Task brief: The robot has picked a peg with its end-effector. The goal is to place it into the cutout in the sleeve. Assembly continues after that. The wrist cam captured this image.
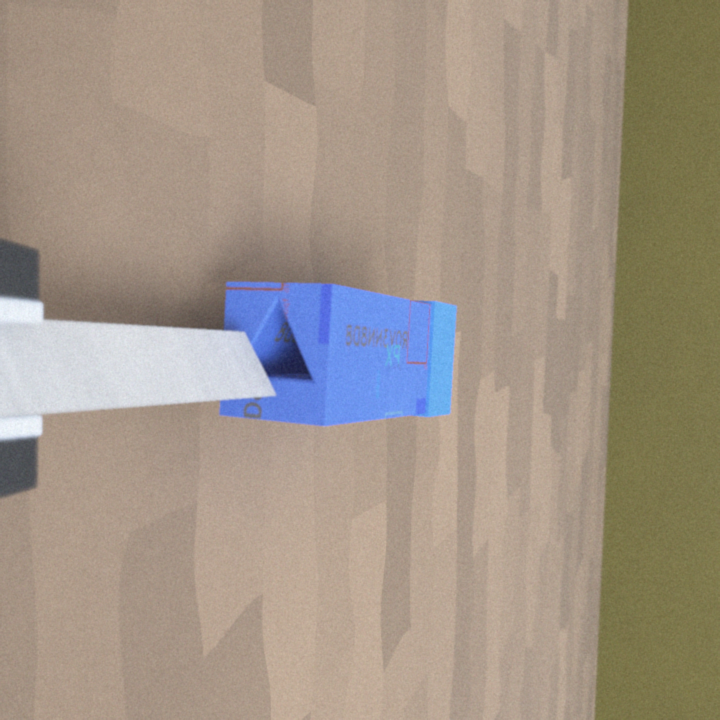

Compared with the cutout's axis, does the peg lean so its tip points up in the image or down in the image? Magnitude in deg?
1 deg up
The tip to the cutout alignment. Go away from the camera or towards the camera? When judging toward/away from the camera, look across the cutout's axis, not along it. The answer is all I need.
towards
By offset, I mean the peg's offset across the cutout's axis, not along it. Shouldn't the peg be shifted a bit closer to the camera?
Yes
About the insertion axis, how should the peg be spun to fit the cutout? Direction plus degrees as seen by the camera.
CW 3°
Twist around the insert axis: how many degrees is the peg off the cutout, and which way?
3°, counterclockwise
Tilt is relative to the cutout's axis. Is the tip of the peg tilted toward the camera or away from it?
away
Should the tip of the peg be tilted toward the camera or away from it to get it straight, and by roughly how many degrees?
Toward the camera, 2°
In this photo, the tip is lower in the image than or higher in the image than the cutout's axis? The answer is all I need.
lower
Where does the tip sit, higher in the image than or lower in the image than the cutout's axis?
lower
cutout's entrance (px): [274, 351]
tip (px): [244, 374]
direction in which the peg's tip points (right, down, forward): [0.40, 0.00, 0.92]
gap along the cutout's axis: 2.6 mm
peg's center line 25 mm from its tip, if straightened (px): [150, 374]
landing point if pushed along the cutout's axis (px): [252, 373]
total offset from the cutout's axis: 5.9 mm
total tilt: 2 deg
